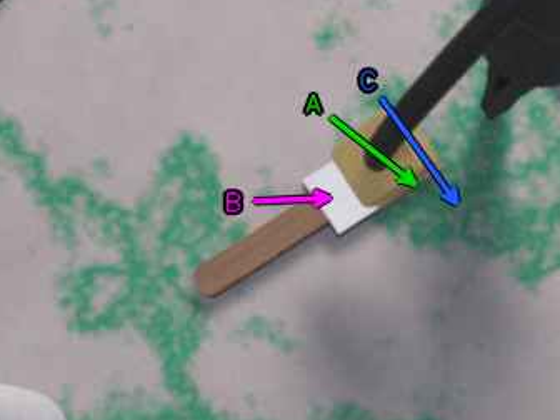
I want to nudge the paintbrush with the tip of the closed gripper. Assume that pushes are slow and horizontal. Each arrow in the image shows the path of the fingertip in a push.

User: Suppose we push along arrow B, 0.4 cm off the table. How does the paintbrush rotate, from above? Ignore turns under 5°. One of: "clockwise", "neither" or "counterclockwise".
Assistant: neither
